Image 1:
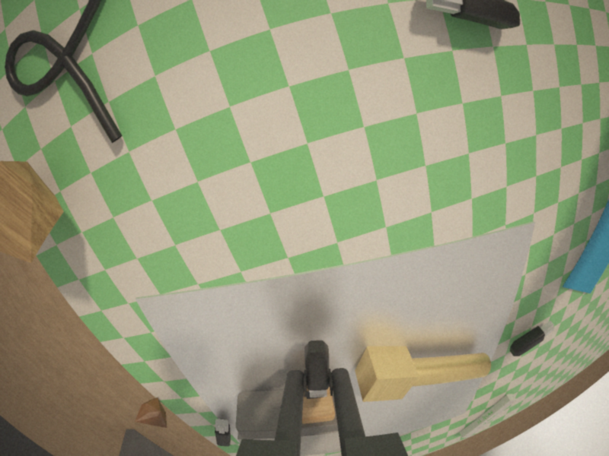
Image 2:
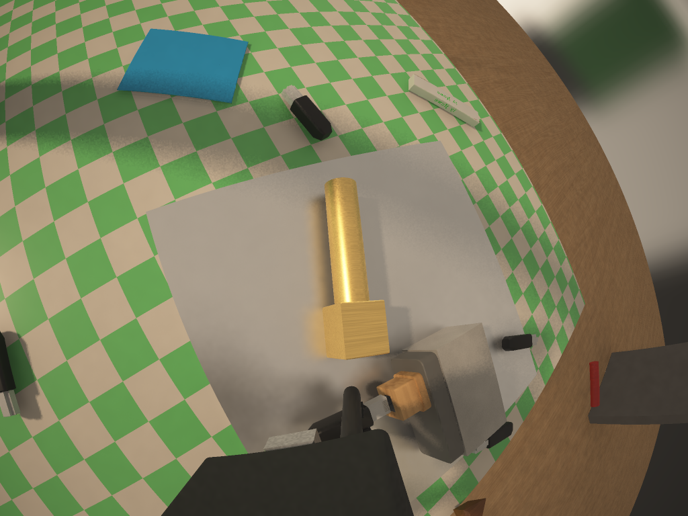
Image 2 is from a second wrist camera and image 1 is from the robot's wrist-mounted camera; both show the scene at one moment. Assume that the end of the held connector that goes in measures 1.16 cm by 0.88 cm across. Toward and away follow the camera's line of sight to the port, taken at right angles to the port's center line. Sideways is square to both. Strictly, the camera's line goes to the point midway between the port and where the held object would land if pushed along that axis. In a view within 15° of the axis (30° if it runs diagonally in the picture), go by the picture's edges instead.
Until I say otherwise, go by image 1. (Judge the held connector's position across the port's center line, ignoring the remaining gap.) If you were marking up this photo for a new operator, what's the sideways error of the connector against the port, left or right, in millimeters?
Right, 2.6 mm
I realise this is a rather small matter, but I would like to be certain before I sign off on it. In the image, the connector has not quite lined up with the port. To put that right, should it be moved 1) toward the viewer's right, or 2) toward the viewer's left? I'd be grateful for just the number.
2
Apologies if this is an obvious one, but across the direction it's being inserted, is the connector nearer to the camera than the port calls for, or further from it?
nearer
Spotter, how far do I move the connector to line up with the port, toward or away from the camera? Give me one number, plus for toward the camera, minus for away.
-1.7 mm
